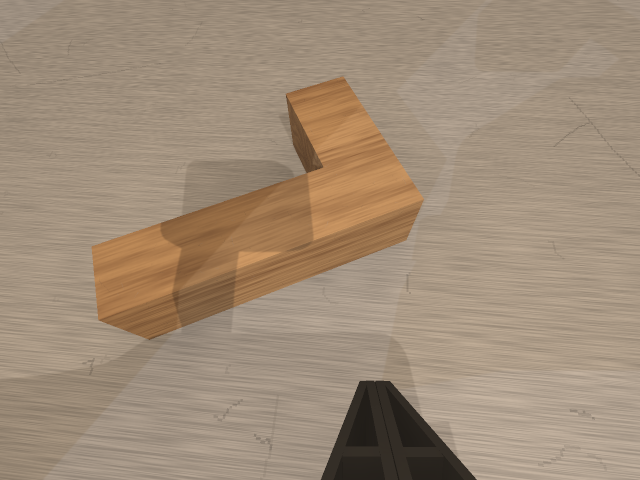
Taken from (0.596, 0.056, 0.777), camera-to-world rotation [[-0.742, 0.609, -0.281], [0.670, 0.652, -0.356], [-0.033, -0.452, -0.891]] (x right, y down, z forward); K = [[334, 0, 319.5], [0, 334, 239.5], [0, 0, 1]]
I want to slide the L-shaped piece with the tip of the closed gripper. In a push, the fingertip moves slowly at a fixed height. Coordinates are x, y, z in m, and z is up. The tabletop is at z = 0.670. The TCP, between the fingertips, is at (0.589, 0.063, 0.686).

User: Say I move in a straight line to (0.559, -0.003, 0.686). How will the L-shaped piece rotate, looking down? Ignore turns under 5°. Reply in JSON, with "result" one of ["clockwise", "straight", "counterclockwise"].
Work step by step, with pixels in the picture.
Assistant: The push goes from (374, 413) to (293, 182).
In the picture, it goes mostly up.
The center of mass is at (289, 212). Projected to the push's height, it's at (288, 207).
The push's line passes right of the center of mass.
Pushing up, right of the center of mass, turns it counterclockwise.
Answer: {"result": "counterclockwise"}
